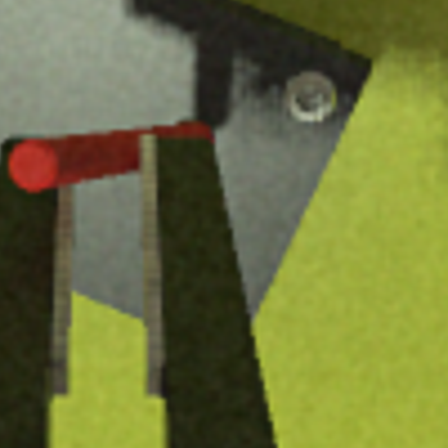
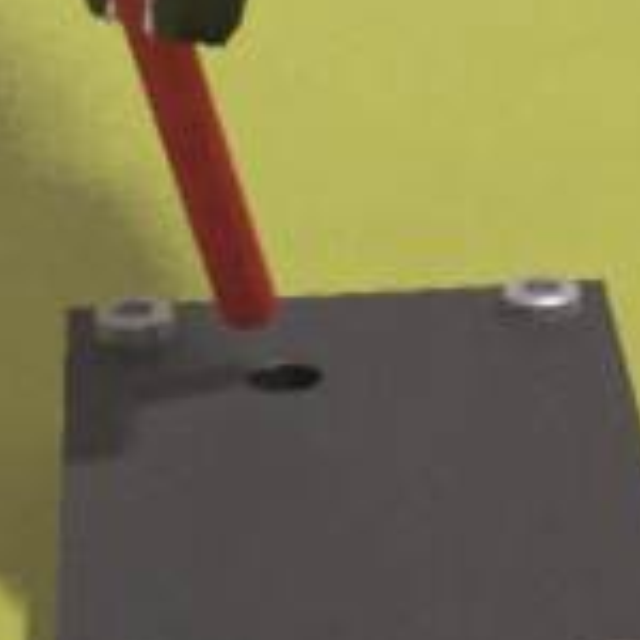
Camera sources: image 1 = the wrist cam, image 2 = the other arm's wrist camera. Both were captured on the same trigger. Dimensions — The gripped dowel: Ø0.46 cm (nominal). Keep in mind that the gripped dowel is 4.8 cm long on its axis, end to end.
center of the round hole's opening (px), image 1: [191, 141]
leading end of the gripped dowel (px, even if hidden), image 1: [197, 141]
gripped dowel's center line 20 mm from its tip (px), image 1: [140, 149]
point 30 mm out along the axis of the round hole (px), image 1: [154, 244]
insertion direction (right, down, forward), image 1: [0.18, -0.38, 0.91]
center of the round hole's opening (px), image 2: [285, 377]
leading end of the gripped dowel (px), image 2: [251, 314]
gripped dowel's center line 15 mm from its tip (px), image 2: [200, 162]
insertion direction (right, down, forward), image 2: [0.06, 0.87, 0.49]
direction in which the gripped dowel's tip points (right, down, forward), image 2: [0.27, 0.66, 0.70]
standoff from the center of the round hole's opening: 5 mm
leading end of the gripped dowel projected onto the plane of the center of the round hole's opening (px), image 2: [254, 376]
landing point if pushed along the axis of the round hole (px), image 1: [202, 126]

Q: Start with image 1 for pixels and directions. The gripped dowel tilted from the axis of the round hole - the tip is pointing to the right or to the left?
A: right

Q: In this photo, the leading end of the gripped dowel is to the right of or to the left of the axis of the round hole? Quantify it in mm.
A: 1 mm right

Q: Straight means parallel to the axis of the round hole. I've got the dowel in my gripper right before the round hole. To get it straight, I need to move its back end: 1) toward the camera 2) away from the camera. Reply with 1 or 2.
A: 2

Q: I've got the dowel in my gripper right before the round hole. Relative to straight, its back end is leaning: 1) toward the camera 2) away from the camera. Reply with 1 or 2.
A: 1

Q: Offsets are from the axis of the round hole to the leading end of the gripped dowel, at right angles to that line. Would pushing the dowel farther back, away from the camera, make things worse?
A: No
